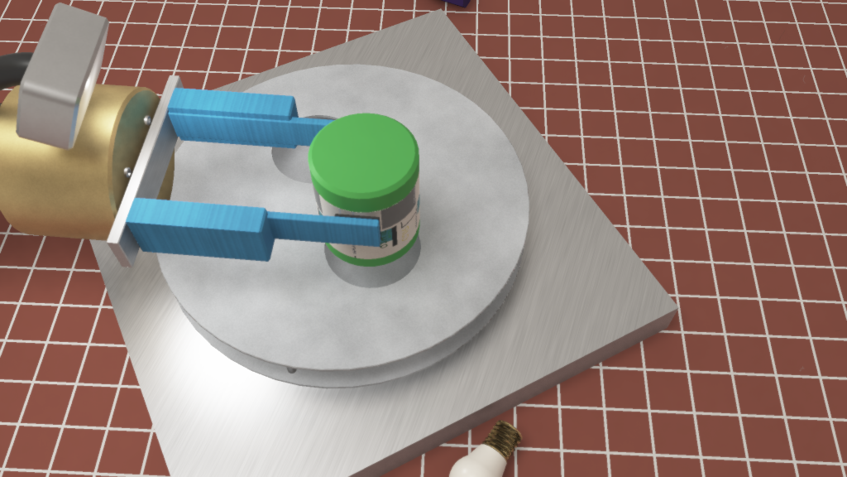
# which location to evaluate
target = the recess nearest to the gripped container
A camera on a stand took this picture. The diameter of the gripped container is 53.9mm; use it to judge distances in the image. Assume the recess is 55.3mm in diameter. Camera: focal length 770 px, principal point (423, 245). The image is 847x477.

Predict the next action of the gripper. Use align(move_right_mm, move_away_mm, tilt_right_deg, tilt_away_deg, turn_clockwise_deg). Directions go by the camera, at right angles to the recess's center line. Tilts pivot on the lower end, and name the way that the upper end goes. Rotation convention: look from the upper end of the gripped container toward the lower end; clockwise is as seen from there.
align(0.0, -0.1, 0, 0, 0)
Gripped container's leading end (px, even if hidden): (370, 227)
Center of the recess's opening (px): (372, 246)
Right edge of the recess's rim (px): (420, 241)
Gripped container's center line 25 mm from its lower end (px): (368, 200)
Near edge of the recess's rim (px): (377, 287)
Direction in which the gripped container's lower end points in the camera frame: [0.00, 0.55, 0.84]
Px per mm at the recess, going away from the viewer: 1.5
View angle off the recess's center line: 33 degrees
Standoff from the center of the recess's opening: 19 mm
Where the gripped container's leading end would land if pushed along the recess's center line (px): (372, 245)
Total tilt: 0 degrees
